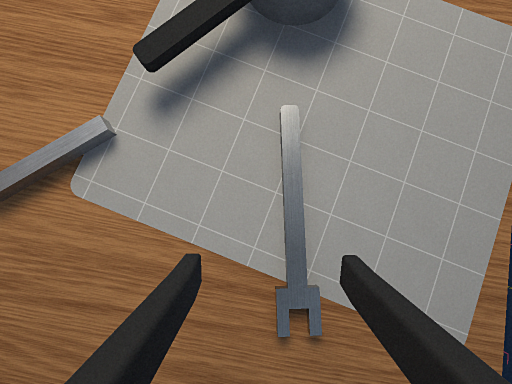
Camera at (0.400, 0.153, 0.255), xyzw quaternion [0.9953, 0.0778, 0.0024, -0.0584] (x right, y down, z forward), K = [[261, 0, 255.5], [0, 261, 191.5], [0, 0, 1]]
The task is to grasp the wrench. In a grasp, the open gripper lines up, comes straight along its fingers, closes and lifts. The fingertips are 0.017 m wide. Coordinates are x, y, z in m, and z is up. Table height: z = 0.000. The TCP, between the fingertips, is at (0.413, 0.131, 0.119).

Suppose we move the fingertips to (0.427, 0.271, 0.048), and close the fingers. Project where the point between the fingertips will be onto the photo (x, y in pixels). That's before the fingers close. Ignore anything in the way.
(305, 88)

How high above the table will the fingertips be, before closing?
0.048 m

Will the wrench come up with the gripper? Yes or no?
No
